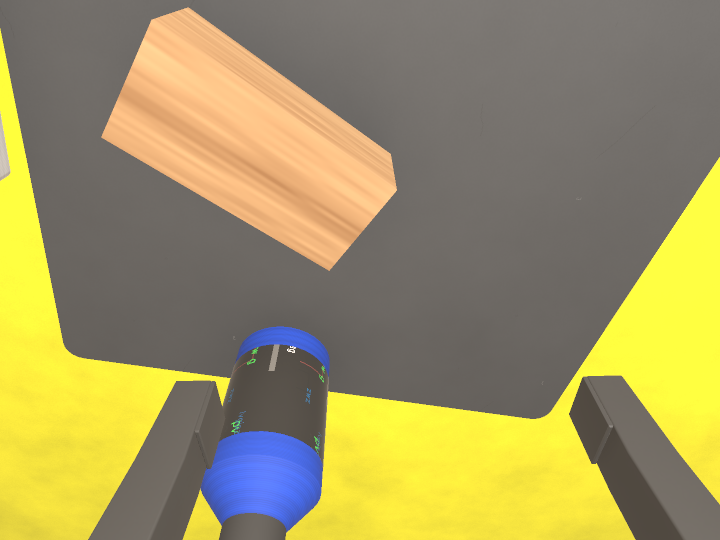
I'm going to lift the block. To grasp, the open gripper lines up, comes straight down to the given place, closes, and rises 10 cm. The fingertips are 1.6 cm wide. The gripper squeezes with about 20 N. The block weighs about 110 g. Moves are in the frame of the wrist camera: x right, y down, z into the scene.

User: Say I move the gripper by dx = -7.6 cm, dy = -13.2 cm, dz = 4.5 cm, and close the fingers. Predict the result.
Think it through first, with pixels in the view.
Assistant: Open fingertips: (54, 14) and (318, 11)
Their height above the table: 0.8 cm
Way in: clear.
The fingers overlap it by 3.2 cm from their tips.
They meet a corner or a slope.
That's too steep for friction to hold.
Answer: It slips out as the fingers close.

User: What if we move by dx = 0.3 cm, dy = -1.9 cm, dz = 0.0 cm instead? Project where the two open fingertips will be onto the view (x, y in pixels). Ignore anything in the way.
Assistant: (233, 330) and (587, 325)

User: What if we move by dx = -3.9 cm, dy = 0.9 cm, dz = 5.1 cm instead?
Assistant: (160, 387) and (414, 384)
